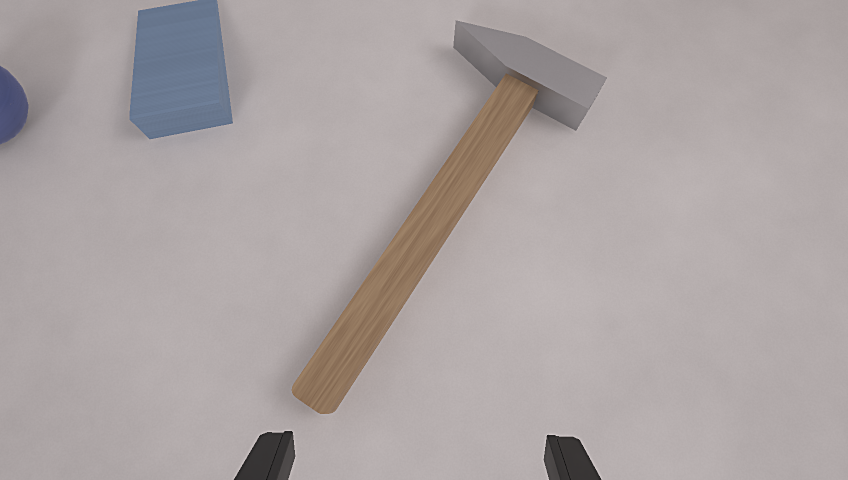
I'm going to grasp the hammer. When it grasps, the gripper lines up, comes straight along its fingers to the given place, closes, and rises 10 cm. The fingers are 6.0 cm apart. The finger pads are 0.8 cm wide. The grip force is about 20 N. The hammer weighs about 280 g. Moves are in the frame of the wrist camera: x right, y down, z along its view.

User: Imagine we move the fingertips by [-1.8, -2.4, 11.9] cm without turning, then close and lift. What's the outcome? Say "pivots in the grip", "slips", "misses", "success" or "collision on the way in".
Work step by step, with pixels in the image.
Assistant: Open fingertips: [319, 292] and [446, 294]
Their height above the table: 0.8 cm
Way in: clear.
The fingers overlap it by 1.4 cm from their tips.
Width at the pads: 3.0 cm
Once gripped, the pads press on it about 30° from head-on.
Weight: about 280 g
Center of mass: [521, 94]
That's more twist than the pads can resist.
Answer: pivots in the grip
